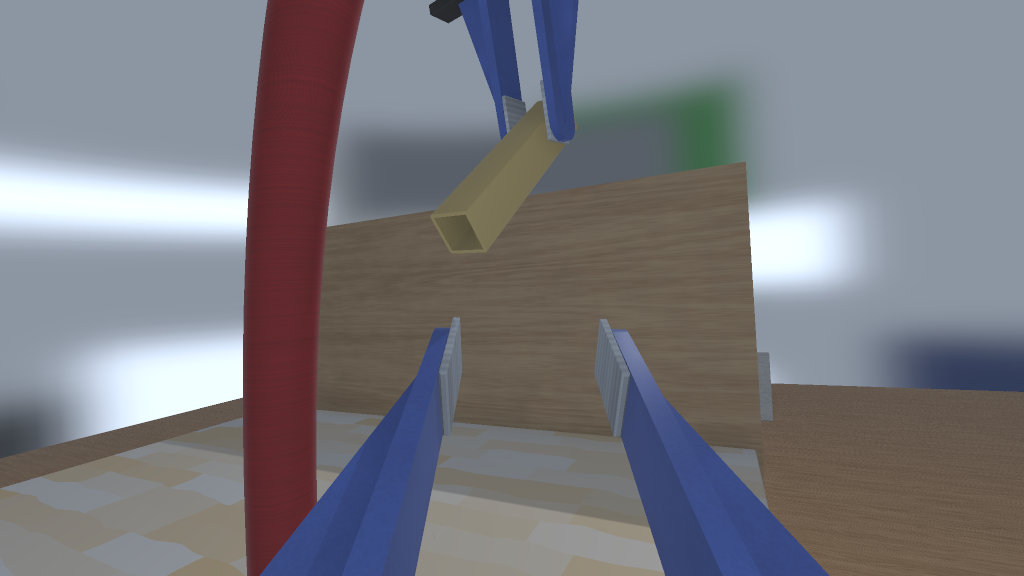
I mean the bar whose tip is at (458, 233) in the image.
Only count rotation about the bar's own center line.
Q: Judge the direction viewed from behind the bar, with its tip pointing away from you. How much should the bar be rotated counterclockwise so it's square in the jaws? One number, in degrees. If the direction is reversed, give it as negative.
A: -5
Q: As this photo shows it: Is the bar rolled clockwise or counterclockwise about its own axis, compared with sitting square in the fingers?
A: Clockwise
